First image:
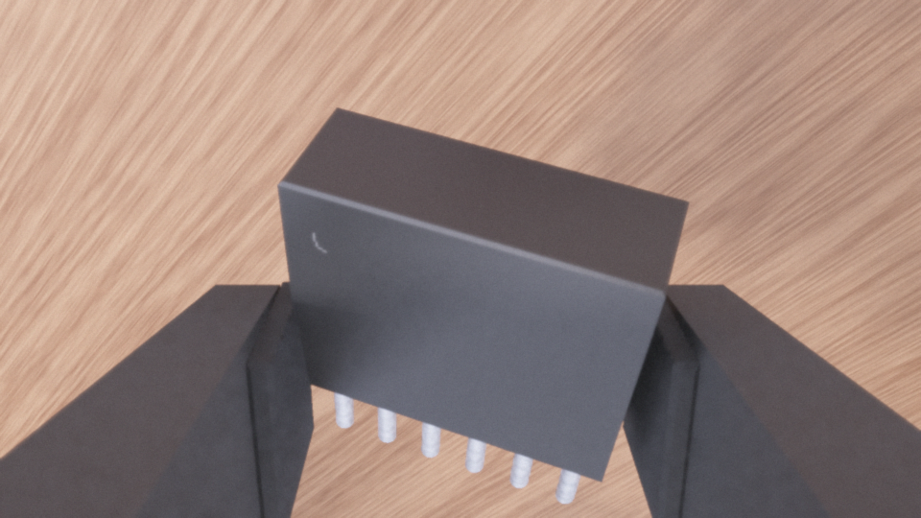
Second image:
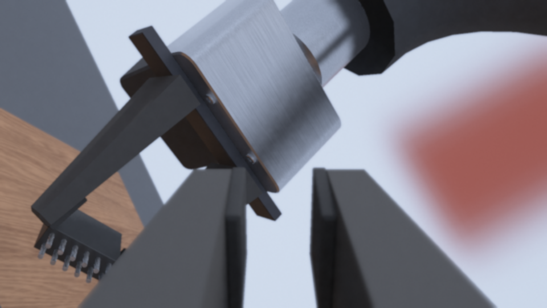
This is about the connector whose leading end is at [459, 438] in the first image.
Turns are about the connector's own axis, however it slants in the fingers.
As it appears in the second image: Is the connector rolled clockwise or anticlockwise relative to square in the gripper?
Anticlockwise
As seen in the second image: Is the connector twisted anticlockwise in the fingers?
Yes
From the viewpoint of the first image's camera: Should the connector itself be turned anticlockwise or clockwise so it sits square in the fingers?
Anticlockwise
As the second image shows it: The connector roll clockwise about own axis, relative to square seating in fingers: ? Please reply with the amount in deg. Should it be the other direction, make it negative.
-20
